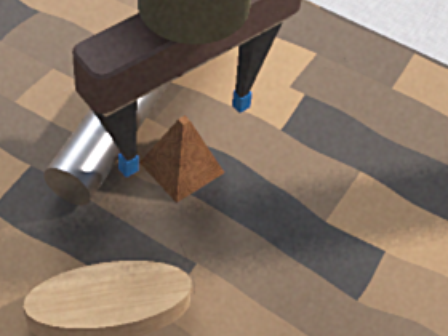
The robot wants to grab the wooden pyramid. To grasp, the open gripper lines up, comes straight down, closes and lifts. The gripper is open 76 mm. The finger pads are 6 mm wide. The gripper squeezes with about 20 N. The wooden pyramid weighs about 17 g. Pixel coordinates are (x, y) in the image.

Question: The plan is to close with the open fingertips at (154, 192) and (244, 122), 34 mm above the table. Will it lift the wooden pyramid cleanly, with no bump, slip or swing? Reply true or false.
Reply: false
